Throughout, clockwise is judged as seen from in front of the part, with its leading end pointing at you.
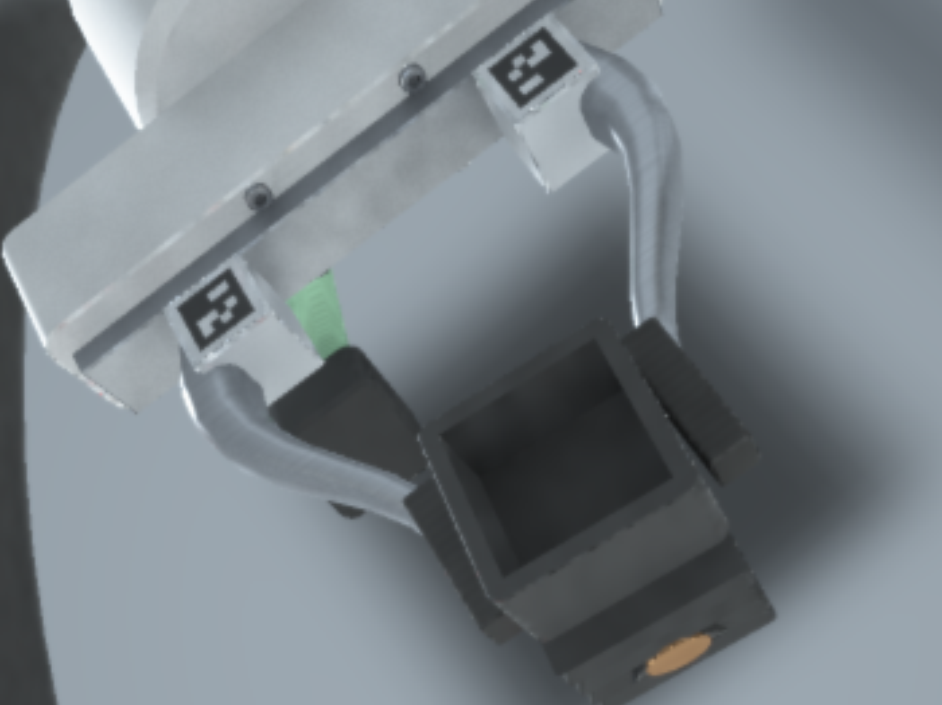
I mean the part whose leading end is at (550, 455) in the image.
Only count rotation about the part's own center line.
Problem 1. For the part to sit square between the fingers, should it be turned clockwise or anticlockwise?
Anticlockwise
